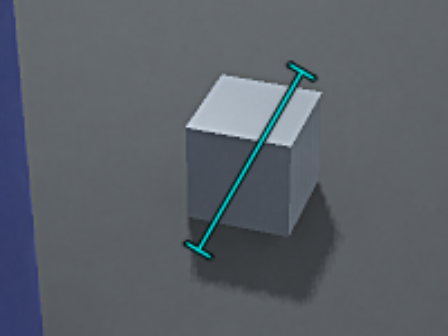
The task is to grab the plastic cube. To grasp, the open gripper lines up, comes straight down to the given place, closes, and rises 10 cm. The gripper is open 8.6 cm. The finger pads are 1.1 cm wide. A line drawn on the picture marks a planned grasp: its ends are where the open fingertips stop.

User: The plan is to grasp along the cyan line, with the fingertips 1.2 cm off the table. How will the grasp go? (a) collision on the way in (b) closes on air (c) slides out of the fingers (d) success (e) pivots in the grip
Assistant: d
